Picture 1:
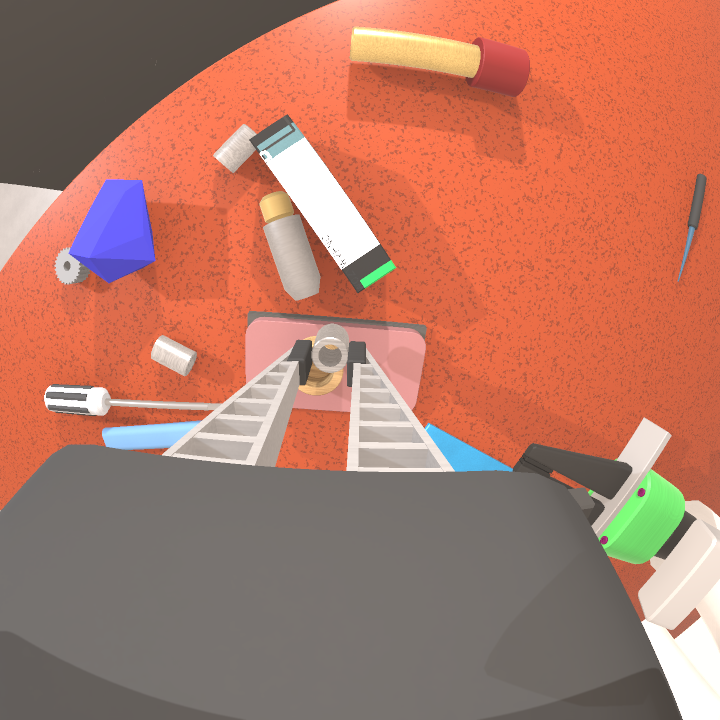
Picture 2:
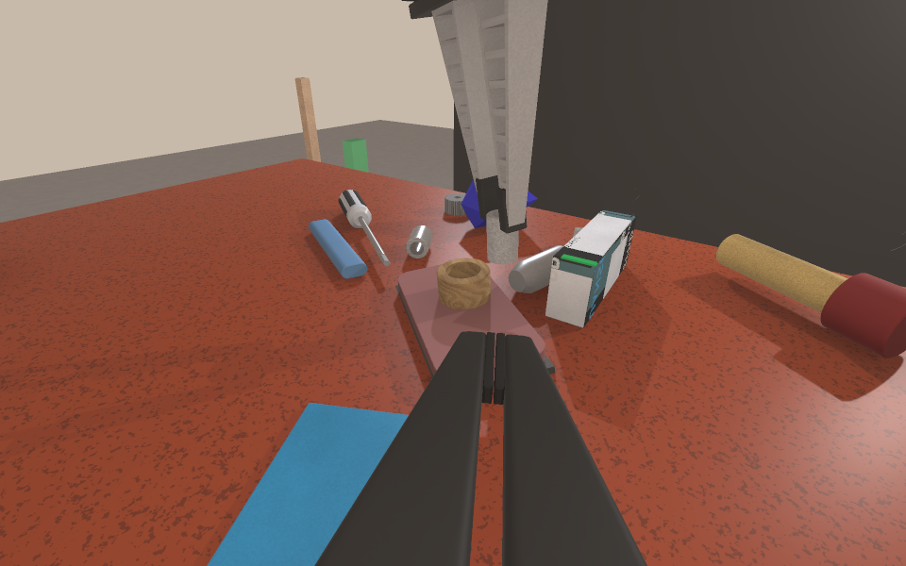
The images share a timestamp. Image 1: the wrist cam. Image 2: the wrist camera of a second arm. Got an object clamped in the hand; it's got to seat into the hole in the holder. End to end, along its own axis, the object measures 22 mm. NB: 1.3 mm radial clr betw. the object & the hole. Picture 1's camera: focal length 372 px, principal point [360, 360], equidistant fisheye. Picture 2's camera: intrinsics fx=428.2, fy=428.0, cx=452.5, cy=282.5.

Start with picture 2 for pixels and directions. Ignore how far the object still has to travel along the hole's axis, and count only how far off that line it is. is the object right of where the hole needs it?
yes

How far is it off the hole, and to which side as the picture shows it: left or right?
19.2 mm to the right
